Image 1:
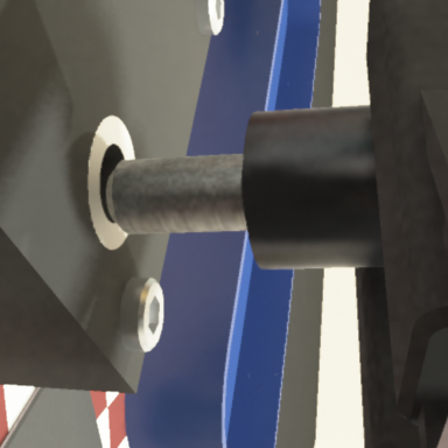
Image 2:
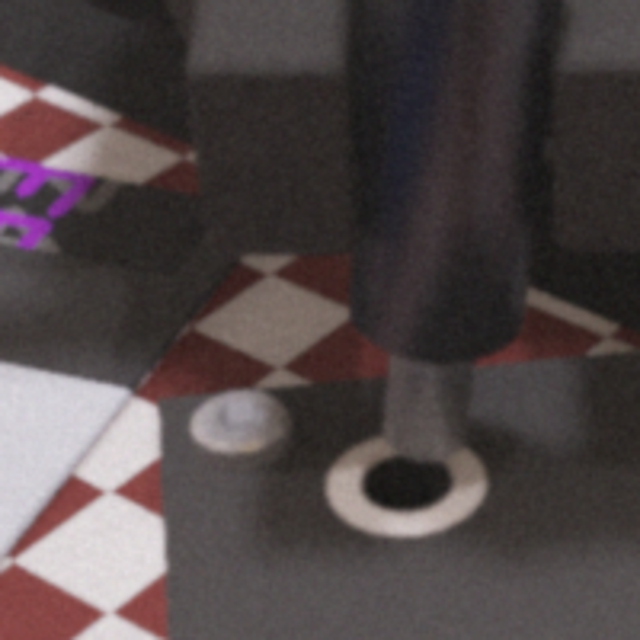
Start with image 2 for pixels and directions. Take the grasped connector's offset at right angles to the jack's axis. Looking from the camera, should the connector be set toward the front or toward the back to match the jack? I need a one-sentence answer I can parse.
It should be set toward the front.

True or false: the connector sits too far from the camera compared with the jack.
True

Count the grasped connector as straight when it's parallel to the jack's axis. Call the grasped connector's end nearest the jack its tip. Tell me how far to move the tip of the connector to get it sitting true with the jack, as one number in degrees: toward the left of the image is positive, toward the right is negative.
-6.2°

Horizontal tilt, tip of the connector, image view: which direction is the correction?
Right

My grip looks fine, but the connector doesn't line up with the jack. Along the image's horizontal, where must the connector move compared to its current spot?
To the left of it.
